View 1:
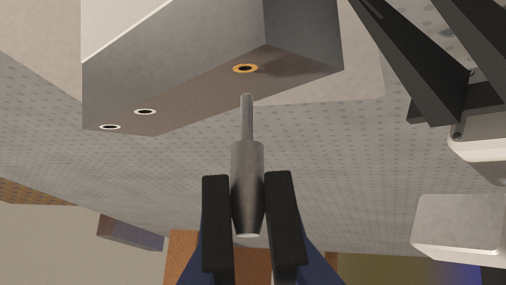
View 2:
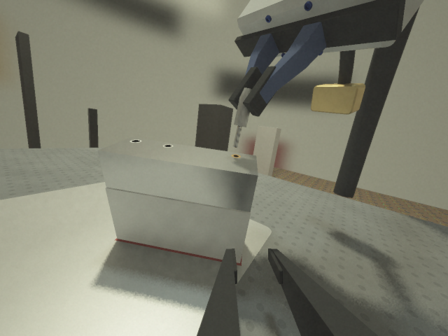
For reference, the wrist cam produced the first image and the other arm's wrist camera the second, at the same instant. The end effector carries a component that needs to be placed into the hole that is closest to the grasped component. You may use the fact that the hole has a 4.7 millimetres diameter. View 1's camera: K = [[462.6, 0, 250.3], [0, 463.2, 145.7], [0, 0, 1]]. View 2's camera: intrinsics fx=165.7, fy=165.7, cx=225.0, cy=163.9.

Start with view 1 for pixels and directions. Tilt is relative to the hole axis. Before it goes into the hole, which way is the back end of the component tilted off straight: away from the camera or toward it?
The back end is tilted 10° toward the camera.

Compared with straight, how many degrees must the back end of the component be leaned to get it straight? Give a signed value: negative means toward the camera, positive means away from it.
+10°

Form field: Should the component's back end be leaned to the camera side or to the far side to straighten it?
The back end should be leaned 10° to the far side.

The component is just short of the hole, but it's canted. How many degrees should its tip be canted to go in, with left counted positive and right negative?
+3°

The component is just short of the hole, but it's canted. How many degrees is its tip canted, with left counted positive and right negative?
-3°

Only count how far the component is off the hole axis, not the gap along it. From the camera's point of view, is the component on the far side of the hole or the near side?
The far side

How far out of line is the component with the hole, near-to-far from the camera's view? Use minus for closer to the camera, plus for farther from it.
+2.4 mm

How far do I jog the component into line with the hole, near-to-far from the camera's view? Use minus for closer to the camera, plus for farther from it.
-2.4 mm
